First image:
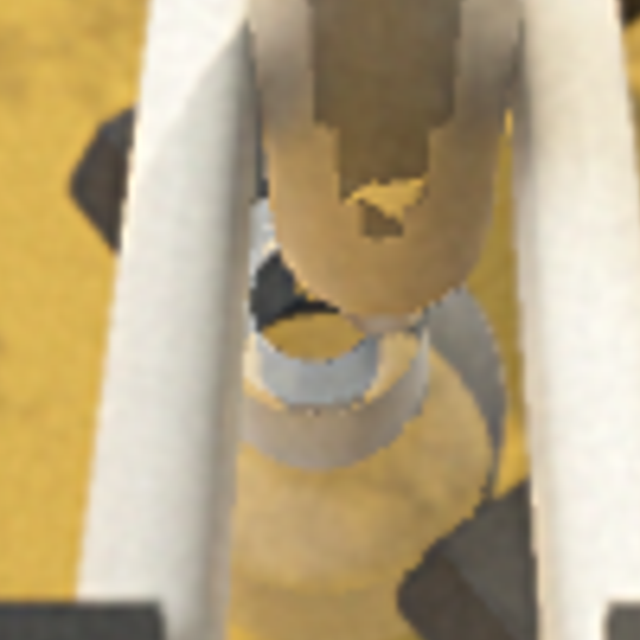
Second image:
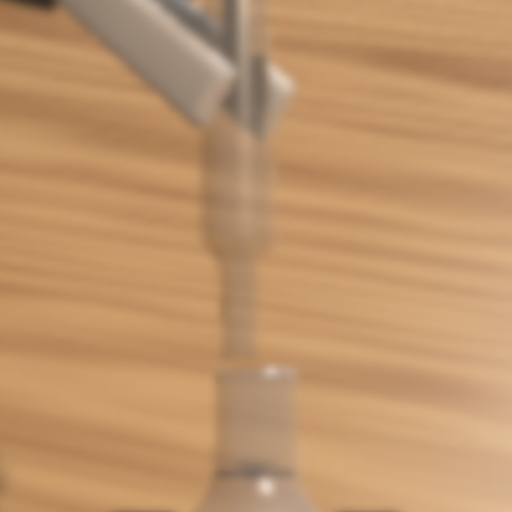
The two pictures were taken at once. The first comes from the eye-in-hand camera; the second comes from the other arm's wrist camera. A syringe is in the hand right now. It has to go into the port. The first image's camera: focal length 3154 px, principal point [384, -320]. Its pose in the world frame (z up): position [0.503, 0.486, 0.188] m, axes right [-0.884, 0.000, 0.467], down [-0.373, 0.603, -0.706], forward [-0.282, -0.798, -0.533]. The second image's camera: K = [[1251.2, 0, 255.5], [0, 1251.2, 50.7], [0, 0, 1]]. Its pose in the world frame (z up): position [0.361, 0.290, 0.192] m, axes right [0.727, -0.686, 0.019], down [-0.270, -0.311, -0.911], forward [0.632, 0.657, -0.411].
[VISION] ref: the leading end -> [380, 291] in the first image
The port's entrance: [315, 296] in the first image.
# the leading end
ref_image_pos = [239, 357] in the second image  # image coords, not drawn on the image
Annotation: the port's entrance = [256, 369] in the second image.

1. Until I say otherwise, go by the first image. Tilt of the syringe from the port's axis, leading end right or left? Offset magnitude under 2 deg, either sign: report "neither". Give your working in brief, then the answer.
Leading end at [380, 291]
30 mm back along its center line: [383, 102]
If it were straight, that would be at [381, 89]
The difference has a component of 1.9 px right
At about 26.28 px/mm, that's 1.9 / 26.28 = 0.1 mm
Its back end leans asin(0.1 / 30) = 0° that way
=> neither
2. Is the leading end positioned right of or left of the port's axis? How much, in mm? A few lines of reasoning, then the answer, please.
Leading end at [380, 291], port at [315, 296]
Gap along the axis ≈ 1.6 mm
Pushed straight in, it lands at [380, 300]
Its miss has a component of 65.5 px right
Scale that way ≈ 21.22 px/mm
Offset = 65.5 / 21.22 = 3.1 mm
=> 3.1 mm right
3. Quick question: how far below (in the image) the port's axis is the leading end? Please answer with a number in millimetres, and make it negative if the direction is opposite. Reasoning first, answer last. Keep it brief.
Leading end at [380, 291], port at [315, 296]
Gap along the axis ≈ 1.6 mm
Pushed straight in, it lands at [380, 300]
Its miss has a component of 3.6 px down in the image
Scale that way ≈ 20.94 px/mm
Offset = 3.6 / 20.94 = 0.2 mm
=> 0.2
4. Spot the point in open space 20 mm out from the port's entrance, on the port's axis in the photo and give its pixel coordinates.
[306, 173]
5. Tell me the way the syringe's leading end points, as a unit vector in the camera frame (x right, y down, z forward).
[0.00, 0.42, 0.91]
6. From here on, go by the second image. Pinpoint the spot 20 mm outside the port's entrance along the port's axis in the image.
[256, 216]
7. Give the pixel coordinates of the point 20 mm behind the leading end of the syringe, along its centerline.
[238, 203]
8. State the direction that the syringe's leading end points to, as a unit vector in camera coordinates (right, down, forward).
[0.02, 0.97, -0.25]
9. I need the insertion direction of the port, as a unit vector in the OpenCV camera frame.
[0.00, 0.97, -0.24]
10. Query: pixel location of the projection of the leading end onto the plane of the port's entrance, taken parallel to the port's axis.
[239, 370]
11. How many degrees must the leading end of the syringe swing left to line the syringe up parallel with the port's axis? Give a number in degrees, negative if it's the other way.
1
